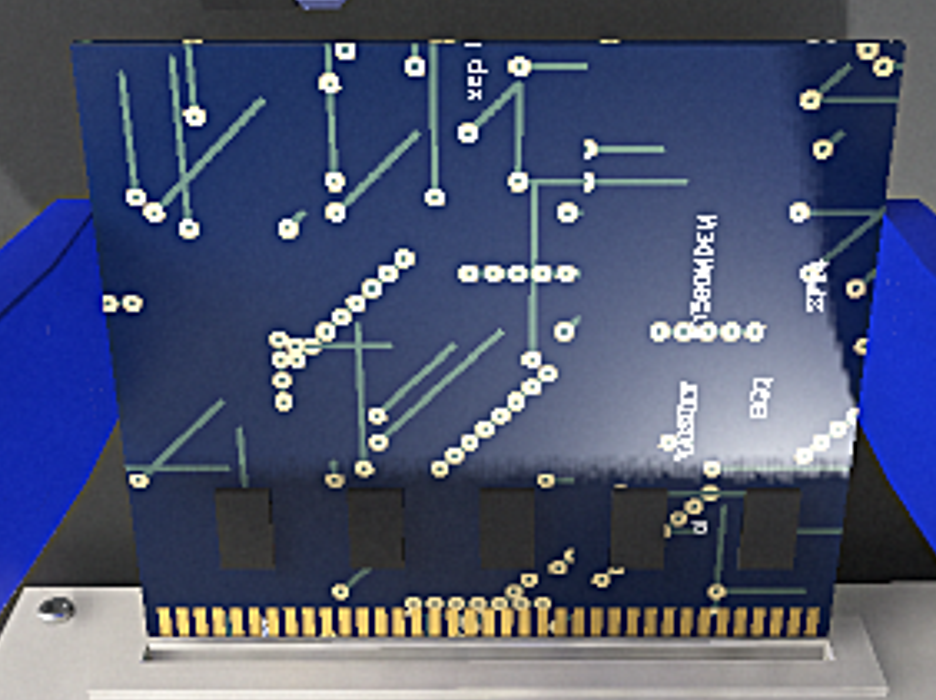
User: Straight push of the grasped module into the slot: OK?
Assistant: Yes. It's lined up and straight, so slide it straight in.
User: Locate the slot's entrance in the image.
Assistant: [487, 651]
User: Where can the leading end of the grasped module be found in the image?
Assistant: [487, 633]
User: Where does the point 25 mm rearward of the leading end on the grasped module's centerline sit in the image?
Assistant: [487, 441]
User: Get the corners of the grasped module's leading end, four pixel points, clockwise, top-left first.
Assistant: [165, 629], [810, 629], [813, 638], [162, 638]
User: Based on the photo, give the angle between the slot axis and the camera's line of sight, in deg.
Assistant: 51°
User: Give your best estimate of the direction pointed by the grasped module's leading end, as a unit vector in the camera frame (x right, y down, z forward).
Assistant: [0.00, 0.90, 0.43]
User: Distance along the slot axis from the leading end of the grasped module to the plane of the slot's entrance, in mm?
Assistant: 2.5 mm
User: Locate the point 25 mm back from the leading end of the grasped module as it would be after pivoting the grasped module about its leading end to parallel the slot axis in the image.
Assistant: [486, 441]
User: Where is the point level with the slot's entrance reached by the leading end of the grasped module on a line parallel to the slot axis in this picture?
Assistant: [488, 651]
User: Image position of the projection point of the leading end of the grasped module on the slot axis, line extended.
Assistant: [487, 633]
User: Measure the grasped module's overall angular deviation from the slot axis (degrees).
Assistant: 0°
